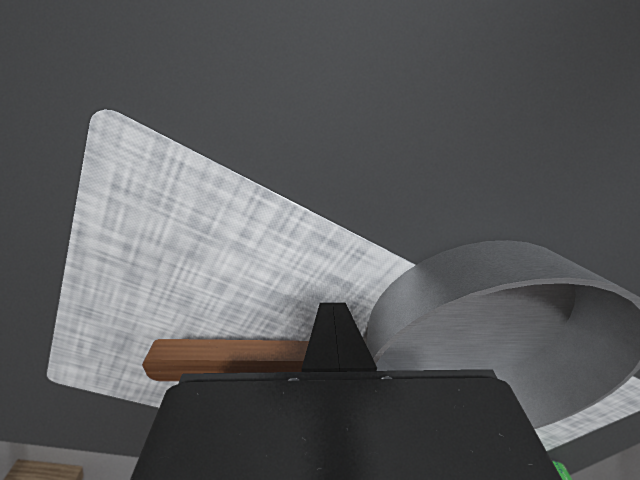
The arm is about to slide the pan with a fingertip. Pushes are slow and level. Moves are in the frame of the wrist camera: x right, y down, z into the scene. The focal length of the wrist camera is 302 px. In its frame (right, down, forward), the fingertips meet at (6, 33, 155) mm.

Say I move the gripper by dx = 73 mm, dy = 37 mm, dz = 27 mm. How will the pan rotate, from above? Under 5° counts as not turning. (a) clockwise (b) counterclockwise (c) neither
c

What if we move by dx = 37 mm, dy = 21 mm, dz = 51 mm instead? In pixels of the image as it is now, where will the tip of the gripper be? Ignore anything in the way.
(382, 320)

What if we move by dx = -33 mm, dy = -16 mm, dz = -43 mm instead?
(249, 286)

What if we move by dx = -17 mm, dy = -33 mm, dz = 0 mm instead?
(298, 241)

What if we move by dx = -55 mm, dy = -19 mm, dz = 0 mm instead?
(226, 267)

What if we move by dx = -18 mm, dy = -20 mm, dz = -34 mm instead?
(291, 273)

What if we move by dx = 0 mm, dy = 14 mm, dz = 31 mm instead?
(330, 316)
